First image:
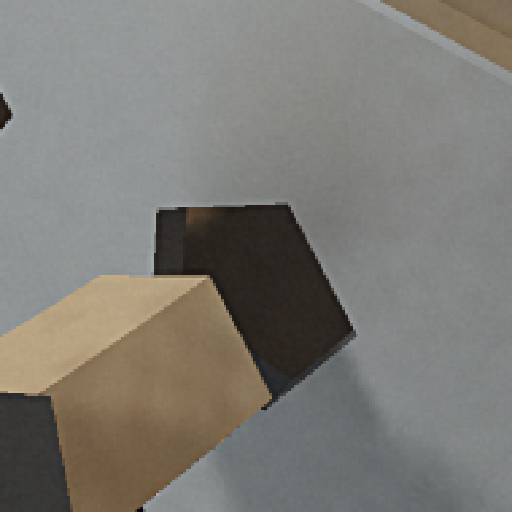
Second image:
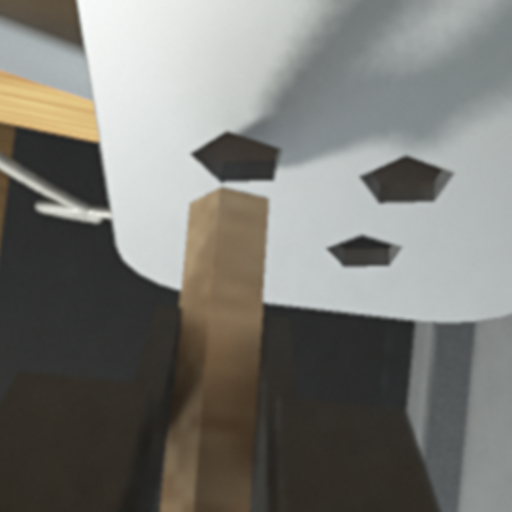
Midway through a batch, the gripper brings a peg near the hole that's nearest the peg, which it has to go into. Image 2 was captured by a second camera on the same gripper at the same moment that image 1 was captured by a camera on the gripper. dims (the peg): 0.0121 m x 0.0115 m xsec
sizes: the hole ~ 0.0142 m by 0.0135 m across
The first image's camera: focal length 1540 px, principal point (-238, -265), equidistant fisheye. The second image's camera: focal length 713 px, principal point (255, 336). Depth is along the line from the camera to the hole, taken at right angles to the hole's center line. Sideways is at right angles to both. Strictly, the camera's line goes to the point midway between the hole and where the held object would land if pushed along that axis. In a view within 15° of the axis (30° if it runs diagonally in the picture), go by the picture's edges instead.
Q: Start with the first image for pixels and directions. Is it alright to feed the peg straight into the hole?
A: Not yet. Tilt the peg's rear end 4° down in the image and 3° toward the camera, pivoting on its leading end. Then push it straight in.

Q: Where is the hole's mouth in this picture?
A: (241, 300)

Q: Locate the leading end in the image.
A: (179, 357)

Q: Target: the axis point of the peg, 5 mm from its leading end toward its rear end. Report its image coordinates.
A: (123, 397)

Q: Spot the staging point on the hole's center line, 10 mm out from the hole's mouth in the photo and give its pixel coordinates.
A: (153, 381)

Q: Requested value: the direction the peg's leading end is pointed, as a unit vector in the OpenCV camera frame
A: [0.76, -0.15, 0.64]

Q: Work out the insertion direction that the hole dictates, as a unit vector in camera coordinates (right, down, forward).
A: [0.69, -0.16, 0.70]

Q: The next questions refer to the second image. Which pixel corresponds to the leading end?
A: (232, 203)

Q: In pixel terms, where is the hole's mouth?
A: (238, 160)

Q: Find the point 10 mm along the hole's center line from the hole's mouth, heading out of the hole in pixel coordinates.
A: (232, 219)

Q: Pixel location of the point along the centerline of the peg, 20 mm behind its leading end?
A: (222, 335)

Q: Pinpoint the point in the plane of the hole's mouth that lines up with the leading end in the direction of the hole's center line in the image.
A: (237, 160)

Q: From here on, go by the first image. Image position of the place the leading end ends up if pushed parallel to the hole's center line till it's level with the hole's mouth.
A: (242, 298)
